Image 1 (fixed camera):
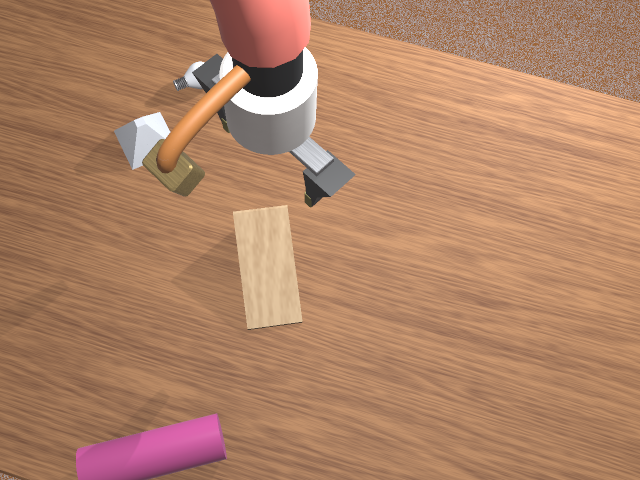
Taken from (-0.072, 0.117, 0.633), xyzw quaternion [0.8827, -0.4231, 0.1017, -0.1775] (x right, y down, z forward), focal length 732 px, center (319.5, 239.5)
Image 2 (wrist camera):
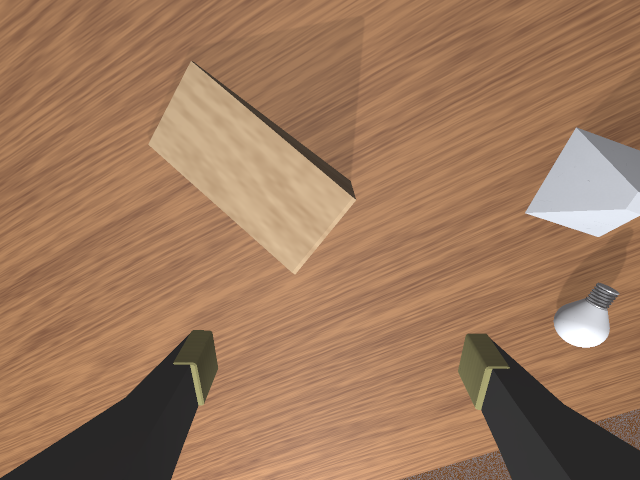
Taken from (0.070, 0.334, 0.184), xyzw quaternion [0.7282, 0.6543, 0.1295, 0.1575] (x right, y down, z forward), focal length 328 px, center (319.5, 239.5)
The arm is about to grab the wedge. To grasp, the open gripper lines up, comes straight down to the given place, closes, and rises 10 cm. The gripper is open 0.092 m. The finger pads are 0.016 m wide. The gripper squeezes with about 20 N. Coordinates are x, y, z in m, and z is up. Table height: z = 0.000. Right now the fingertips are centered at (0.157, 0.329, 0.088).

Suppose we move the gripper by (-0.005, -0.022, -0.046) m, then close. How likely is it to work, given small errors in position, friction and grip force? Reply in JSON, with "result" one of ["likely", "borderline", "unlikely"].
{"result": "unlikely"}

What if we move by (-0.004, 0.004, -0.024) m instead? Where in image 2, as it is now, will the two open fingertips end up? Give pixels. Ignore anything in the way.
(240, 303) and (451, 306)

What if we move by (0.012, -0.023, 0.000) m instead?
(165, 378) and (398, 381)

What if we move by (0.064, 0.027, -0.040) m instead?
(312, 385) and (477, 388)

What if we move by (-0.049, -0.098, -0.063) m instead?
(46, 203) and (224, 204)
